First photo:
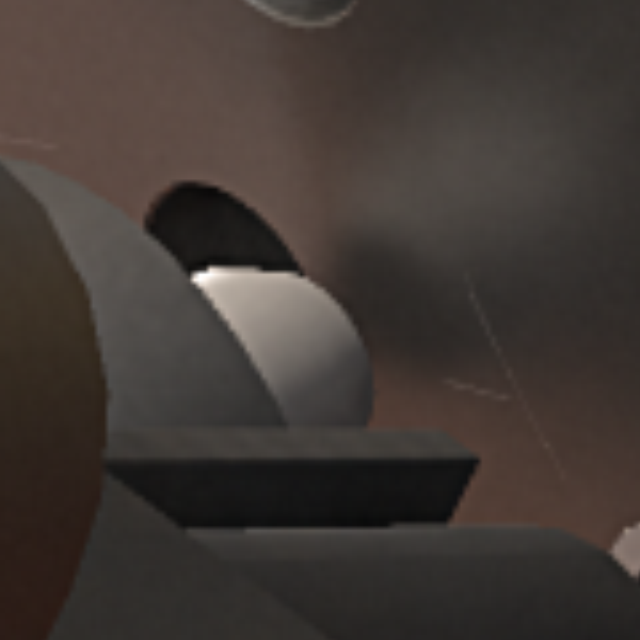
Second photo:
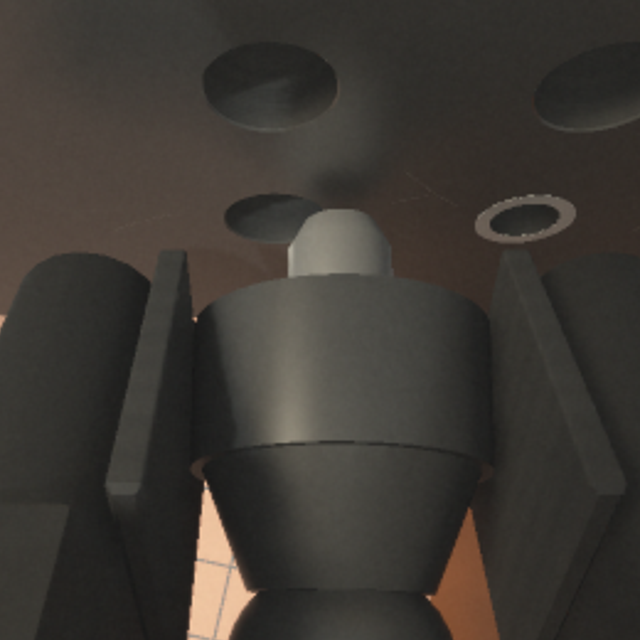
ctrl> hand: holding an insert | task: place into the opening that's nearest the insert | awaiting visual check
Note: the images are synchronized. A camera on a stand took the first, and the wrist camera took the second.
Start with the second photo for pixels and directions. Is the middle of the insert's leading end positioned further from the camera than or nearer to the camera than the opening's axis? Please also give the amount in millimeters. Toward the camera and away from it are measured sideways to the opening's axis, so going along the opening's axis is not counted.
2.4 mm nearer
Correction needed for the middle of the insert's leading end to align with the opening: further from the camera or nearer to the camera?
further
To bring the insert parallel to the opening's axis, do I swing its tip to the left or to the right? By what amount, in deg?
1° left
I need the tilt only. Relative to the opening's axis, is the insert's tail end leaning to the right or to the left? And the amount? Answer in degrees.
1° left
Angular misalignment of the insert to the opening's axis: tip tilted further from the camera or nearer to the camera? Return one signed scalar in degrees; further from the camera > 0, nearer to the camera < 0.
2
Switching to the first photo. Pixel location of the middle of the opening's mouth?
(234, 300)
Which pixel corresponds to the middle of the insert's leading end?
(310, 355)
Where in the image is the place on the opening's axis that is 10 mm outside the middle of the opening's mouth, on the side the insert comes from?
(41, 417)
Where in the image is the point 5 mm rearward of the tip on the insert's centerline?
(211, 411)
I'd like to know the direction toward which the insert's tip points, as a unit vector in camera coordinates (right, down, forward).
[0.79, -0.42, 0.44]
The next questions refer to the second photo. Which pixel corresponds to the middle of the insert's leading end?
(340, 227)
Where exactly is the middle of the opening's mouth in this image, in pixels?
(275, 220)
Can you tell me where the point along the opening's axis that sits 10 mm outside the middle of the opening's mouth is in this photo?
(275, 317)
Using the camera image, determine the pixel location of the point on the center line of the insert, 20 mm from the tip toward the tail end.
(340, 438)
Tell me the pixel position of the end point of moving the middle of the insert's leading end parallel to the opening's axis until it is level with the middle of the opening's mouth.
(339, 206)
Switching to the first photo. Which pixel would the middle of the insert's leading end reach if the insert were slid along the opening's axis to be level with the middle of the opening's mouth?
(351, 330)
